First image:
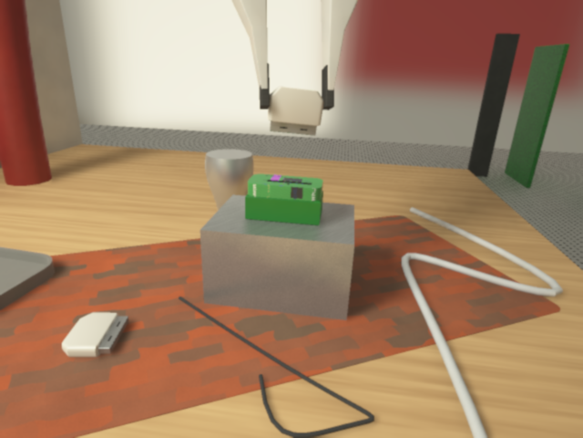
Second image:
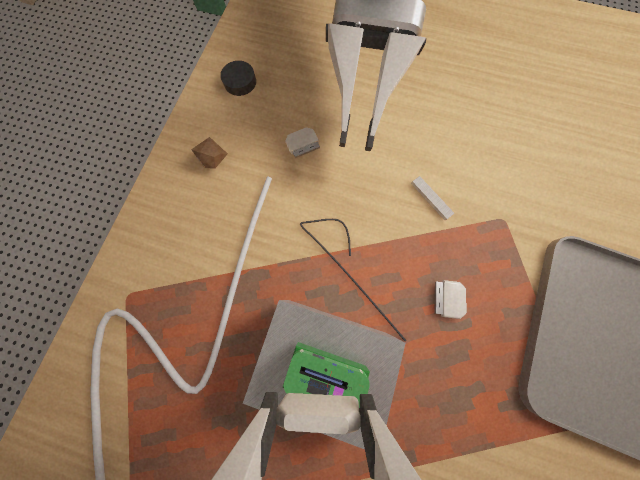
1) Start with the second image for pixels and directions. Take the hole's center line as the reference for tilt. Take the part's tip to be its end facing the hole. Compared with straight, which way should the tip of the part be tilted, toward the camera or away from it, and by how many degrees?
Toward the camera, 1.7°
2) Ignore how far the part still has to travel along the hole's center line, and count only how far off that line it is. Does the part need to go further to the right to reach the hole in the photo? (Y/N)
Y
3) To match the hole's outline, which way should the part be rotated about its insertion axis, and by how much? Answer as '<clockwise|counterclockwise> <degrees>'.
clockwise 17.1
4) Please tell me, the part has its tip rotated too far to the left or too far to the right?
Too far to the right.
